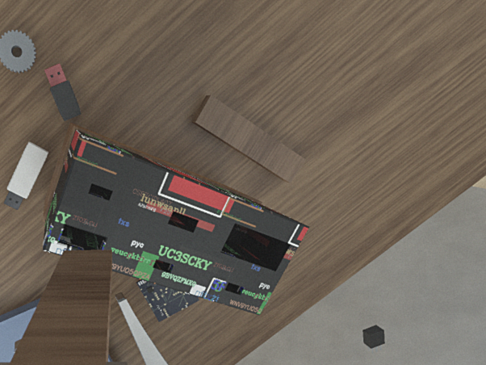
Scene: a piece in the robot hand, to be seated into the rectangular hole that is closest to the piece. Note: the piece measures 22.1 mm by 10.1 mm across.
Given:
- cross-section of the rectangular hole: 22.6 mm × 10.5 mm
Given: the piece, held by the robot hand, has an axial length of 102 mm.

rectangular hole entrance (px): (82, 240)
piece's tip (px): (88, 260)
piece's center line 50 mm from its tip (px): (76, 307)
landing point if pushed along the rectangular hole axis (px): (84, 244)
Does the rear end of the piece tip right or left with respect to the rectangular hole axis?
left
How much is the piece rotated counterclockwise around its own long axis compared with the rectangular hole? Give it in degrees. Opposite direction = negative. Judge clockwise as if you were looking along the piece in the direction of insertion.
+21
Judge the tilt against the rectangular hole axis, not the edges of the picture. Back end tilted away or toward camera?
toward
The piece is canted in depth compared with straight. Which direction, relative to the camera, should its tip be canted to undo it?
Toward the camera
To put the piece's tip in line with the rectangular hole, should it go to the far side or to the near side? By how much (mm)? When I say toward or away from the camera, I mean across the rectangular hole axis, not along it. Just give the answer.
near side, 2 mm
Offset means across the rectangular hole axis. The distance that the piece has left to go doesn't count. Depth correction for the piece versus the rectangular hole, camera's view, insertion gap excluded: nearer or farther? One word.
nearer
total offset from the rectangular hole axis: 2 mm
